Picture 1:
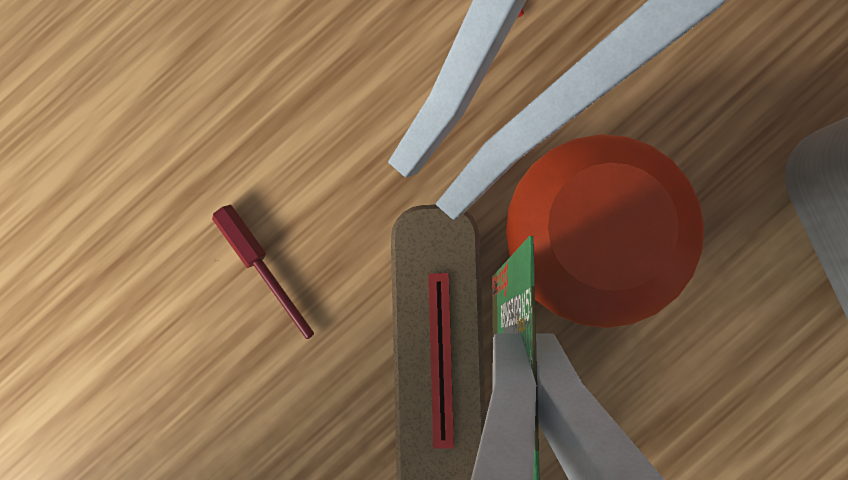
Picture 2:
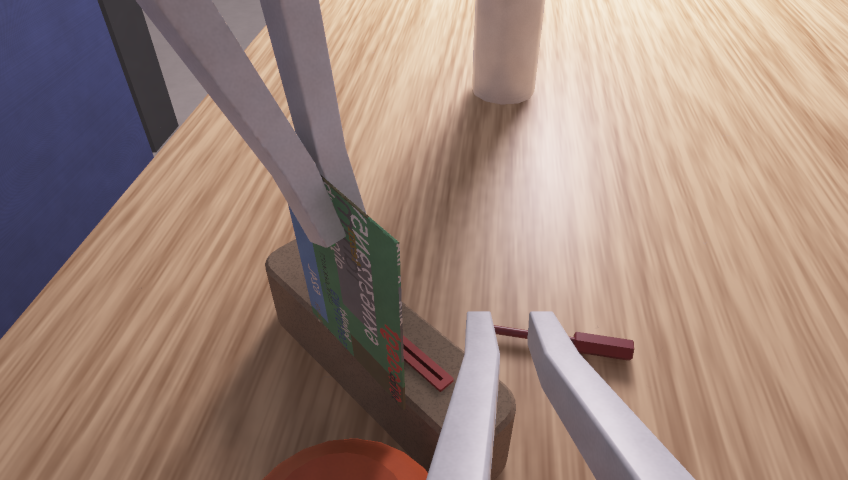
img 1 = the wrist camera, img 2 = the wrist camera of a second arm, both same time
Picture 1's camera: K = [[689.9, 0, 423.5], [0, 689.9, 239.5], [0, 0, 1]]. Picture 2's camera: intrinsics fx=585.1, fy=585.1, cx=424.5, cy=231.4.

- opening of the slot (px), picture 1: [440, 360]
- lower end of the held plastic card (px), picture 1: [494, 356]
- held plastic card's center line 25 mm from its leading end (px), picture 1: [502, 357]
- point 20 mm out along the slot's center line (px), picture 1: [438, 366]
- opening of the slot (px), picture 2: [392, 336]
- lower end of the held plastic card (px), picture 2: [356, 357]
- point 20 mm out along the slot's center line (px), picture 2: [390, 301]
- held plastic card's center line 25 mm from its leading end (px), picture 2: [350, 319]
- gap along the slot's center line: 4.7 mm
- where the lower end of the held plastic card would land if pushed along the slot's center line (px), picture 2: [357, 365]
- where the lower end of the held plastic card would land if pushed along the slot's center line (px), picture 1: [494, 355]
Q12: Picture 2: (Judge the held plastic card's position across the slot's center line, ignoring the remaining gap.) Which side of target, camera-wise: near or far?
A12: Near.
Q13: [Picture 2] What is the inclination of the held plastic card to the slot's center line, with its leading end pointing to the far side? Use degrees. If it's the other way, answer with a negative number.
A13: 7
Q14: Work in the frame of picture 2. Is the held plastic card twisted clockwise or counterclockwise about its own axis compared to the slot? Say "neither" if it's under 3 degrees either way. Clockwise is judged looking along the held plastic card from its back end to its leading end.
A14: neither
